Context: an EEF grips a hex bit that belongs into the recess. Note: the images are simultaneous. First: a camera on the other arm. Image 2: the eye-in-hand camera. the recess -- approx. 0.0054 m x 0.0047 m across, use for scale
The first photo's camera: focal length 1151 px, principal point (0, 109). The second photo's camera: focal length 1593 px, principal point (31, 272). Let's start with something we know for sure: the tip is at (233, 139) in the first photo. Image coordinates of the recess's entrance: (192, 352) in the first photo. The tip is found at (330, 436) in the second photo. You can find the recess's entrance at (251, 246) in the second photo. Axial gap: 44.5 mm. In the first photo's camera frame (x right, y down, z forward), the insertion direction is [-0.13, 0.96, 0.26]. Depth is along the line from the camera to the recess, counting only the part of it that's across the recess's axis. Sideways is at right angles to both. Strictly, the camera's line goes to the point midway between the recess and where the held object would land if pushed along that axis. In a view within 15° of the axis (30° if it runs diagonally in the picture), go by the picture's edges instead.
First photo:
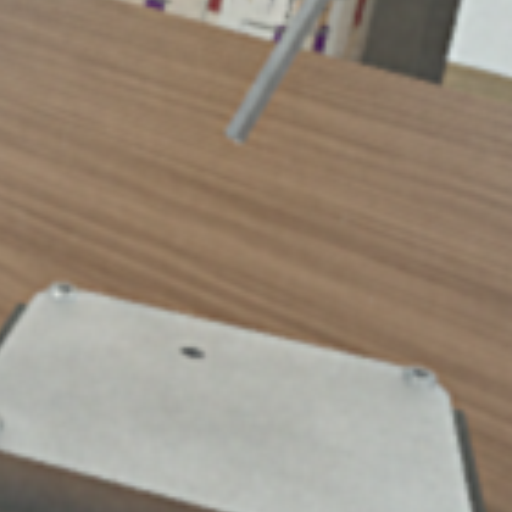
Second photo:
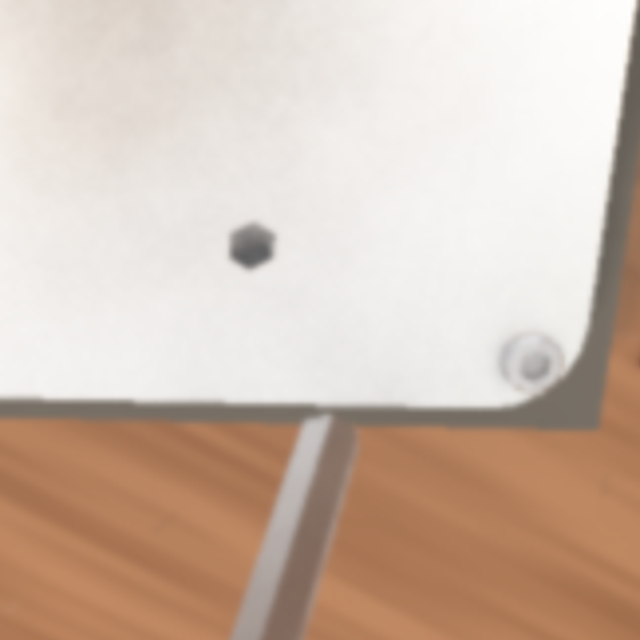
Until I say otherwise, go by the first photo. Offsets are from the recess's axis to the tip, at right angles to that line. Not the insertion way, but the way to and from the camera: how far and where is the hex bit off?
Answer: 0.7 mm too far from the camera
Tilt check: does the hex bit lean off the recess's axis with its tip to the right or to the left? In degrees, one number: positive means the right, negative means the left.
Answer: -20
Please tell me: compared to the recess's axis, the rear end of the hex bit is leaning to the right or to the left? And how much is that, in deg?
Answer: Right, 20°
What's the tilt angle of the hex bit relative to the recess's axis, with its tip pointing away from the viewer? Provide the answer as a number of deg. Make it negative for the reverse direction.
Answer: -13
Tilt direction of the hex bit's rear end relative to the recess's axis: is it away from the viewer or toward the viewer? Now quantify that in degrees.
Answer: Away, 13°
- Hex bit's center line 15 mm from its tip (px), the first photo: (274, 70)
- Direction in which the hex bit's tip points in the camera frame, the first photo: [-0.49, 0.86, 0.11]
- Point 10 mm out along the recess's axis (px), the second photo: (265, 278)
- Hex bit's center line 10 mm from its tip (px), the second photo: (304, 520)
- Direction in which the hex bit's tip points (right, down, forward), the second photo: [0.33, -0.50, 0.80]
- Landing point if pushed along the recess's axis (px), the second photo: (252, 252)
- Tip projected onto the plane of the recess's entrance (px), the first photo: (192, 351)
